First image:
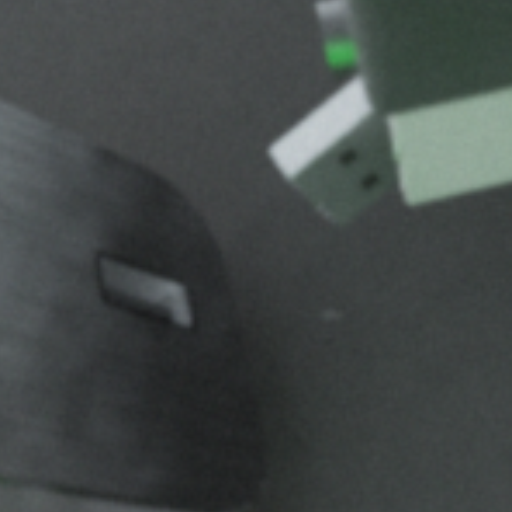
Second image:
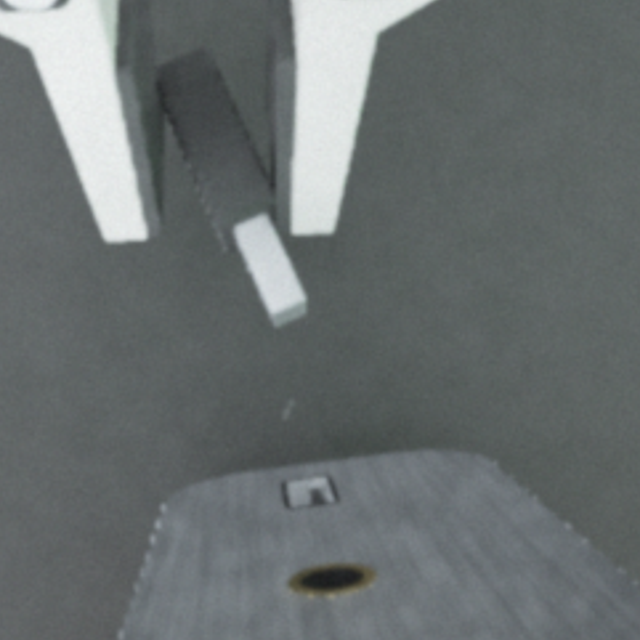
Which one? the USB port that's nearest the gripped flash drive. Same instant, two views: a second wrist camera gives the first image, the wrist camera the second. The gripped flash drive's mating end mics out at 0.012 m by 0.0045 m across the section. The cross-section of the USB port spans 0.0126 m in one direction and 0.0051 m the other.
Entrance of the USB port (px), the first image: (146, 292)
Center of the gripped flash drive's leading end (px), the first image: (305, 191)
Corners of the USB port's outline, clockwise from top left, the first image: (99, 256), (183, 287), (191, 327), (105, 299)
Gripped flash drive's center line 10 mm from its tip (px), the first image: (381, 128)
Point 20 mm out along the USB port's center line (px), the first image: (288, 195)
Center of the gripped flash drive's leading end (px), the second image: (289, 314)
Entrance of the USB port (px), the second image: (309, 491)
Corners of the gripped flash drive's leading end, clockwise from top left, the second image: (271, 314), (305, 299), (305, 314), (274, 327)
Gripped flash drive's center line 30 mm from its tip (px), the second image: (199, 112)
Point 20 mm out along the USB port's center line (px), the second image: (285, 330)
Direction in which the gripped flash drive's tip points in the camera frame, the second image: [0.38, 0.87, -0.31]
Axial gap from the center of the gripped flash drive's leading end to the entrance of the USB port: 22 mm
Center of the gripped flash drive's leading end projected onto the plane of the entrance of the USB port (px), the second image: (315, 490)
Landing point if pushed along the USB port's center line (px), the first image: (147, 298)
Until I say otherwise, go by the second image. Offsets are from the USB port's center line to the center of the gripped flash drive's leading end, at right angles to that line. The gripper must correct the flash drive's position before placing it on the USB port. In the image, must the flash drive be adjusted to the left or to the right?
To the left
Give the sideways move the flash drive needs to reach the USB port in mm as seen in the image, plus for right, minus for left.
-1 mm
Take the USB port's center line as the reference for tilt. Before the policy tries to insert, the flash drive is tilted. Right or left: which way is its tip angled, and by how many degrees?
Right, 16 degrees
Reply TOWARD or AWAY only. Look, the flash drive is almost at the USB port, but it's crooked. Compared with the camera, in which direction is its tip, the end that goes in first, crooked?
TOWARD
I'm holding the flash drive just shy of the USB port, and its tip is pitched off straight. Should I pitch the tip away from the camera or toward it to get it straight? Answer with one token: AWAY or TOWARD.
AWAY
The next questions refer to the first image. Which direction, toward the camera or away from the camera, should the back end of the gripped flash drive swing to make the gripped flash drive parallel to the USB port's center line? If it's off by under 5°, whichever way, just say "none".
Toward
